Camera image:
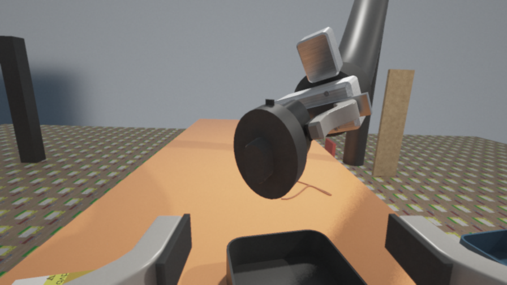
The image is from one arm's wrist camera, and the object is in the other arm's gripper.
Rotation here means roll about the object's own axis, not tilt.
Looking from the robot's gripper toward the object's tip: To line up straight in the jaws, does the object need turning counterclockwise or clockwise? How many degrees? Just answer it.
18.0° clockwise
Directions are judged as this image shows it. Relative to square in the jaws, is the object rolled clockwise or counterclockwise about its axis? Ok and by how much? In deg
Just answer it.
18.0° clockwise
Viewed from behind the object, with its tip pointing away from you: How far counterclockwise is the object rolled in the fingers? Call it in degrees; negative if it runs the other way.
18.0
